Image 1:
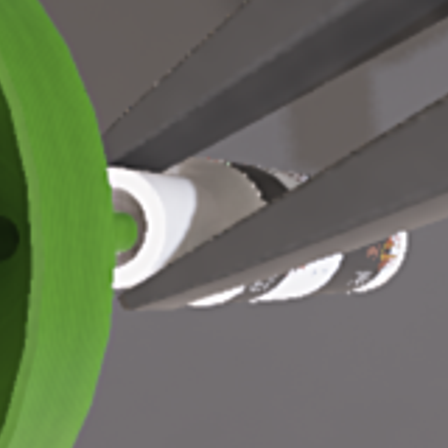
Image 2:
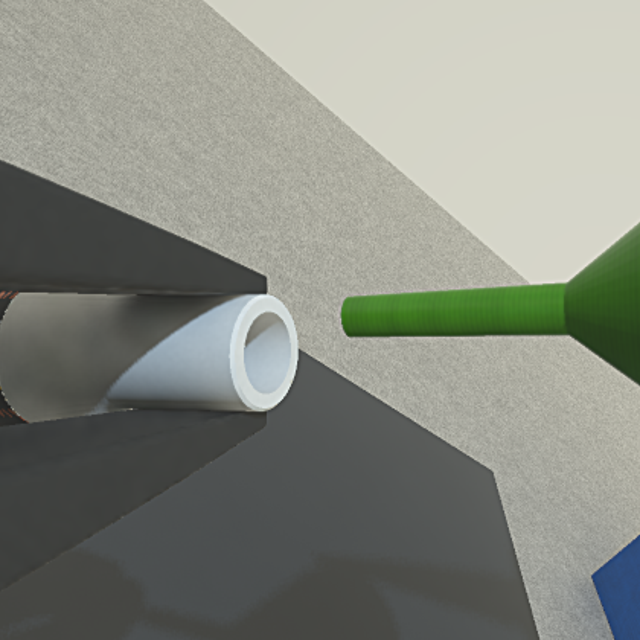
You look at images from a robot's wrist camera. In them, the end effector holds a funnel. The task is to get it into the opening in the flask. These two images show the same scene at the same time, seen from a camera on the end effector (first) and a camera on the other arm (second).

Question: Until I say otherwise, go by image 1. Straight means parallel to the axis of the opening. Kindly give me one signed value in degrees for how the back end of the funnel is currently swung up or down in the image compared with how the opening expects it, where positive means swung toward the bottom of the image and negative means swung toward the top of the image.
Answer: +2°
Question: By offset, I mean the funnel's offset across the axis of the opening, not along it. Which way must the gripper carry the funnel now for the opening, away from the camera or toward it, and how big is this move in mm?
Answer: Away from the camera, 8 mm.
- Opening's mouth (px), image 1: (108, 227)
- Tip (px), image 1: (117, 231)
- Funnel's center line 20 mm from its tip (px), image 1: (30, 236)
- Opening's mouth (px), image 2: (268, 352)
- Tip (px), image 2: (350, 316)
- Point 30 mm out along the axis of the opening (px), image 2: (491, 354)
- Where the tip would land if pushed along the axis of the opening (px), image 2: (236, 316)
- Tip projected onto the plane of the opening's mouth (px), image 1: (169, 233)
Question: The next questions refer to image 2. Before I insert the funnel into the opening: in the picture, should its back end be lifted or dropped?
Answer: Dropped
